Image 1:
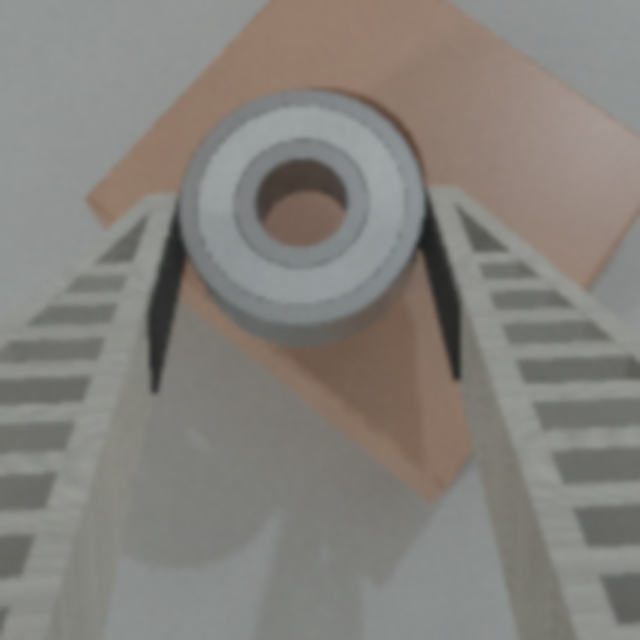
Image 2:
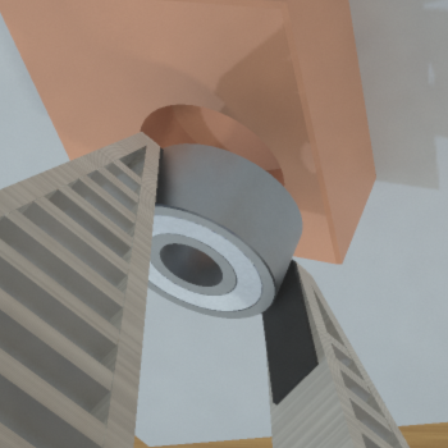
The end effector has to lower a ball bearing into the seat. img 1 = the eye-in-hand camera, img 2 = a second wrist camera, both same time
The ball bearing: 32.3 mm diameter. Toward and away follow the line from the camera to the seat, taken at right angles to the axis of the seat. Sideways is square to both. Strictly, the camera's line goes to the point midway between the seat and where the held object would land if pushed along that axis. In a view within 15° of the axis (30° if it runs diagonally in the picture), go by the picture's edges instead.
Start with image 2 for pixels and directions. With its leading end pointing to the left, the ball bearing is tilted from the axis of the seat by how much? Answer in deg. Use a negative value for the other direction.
+1
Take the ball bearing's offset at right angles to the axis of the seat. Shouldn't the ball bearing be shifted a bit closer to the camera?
No
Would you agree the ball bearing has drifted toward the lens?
Yes
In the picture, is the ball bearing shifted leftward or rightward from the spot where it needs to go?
It's shifted rightward.
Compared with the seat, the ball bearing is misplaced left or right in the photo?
Right
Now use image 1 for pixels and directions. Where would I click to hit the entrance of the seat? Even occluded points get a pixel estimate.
(322, 183)
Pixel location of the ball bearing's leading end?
(307, 232)
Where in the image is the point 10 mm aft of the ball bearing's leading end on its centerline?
(303, 212)
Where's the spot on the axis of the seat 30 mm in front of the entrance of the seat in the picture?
(320, 113)
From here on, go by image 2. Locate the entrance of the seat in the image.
(210, 163)
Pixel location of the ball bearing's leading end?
(222, 204)
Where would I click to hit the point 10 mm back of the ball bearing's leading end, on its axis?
(201, 245)
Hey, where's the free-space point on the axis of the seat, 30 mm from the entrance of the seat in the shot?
(145, 276)
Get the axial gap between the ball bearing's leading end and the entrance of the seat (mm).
14.9 mm
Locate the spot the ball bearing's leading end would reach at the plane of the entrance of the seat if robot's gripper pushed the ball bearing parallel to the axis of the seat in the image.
(251, 149)
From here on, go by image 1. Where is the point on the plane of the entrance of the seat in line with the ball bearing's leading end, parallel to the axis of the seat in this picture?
(309, 259)
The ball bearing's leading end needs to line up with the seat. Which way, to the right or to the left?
Right
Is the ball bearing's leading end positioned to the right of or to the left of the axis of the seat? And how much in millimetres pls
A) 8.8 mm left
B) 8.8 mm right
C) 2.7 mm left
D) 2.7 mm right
C
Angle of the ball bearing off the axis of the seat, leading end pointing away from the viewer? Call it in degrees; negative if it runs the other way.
0
